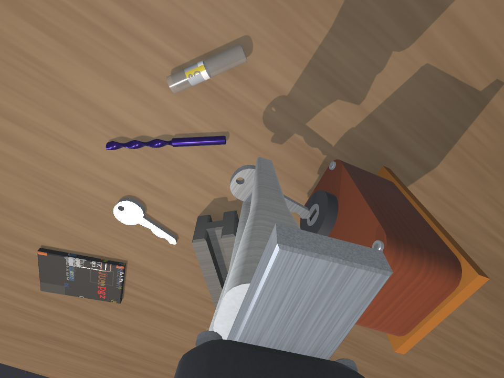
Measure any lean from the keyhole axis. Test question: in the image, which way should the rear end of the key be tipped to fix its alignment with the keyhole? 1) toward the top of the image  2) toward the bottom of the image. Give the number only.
2
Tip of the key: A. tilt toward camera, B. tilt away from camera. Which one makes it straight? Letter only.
A
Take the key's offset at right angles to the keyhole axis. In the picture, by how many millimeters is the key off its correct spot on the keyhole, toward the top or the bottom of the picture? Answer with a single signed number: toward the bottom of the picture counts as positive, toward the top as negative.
+1.3 mm
